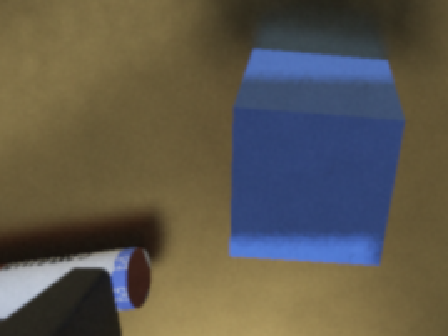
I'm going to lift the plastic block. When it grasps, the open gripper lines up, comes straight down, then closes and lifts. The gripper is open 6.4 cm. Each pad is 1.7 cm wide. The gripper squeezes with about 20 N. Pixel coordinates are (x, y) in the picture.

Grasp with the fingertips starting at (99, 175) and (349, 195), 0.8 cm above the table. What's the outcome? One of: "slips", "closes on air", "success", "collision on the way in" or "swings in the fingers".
collision on the way in
